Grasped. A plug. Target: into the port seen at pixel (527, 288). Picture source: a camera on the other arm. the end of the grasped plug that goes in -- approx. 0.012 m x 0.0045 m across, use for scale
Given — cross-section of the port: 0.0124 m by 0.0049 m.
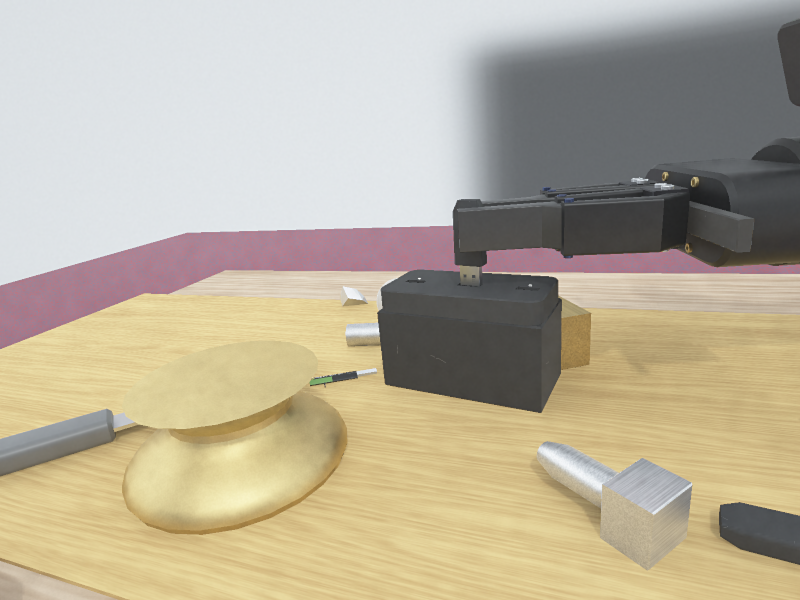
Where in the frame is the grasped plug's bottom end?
[471, 284]
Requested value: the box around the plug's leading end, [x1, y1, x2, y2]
[460, 282, 482, 286]
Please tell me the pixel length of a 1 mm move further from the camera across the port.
0.6
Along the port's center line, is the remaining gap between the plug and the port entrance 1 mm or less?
yes
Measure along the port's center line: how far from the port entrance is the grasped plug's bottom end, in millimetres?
0.5 mm
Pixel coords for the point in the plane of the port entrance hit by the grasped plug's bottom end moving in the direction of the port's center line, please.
[471, 285]
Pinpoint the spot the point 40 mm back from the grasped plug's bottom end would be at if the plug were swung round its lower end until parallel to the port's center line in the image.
[468, 214]
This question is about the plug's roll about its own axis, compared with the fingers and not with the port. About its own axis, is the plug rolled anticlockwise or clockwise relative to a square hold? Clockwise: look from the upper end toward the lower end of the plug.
clockwise
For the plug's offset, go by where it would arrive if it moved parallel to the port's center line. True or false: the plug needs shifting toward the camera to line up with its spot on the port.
True
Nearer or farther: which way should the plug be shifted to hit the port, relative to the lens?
Nearer
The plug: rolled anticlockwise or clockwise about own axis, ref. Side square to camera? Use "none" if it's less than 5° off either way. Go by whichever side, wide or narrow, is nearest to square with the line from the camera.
clockwise
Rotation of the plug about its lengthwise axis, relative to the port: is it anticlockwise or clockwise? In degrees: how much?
clockwise, 4°
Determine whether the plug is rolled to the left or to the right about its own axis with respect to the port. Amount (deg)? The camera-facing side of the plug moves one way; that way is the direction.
left, 4°
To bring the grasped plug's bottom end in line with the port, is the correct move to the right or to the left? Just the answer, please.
right
